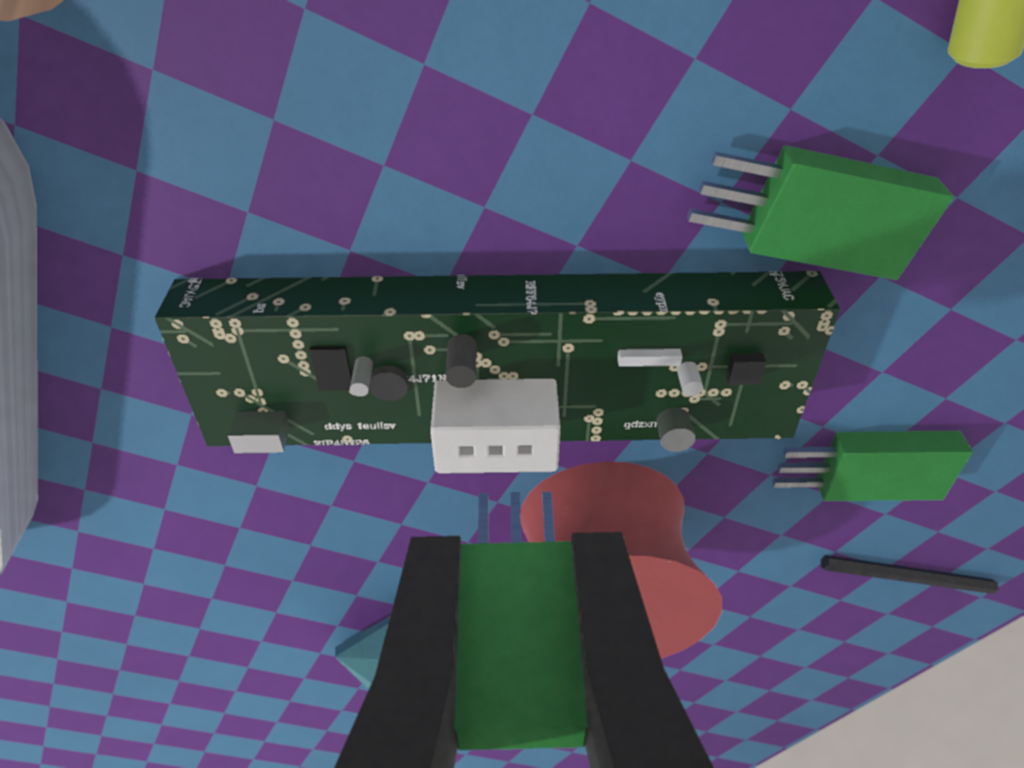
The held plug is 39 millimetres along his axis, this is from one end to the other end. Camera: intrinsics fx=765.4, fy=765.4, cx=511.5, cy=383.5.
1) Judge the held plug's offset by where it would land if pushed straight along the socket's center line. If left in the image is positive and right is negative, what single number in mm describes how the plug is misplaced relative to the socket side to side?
-3 mm

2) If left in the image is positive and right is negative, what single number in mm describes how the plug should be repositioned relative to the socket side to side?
+3 mm

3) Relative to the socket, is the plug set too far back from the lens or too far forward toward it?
Too far forward toward the lens, 2 mm.

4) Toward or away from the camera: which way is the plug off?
Toward the camera
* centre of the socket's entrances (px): (496, 451)
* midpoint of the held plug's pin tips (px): (515, 495)
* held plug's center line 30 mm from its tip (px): (519, 674)
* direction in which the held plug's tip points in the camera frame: [-0.02, -0.68, 0.73]
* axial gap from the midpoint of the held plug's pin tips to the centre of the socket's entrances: 11 mm
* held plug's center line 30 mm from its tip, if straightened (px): (519, 674)
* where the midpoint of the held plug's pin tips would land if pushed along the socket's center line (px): (513, 442)
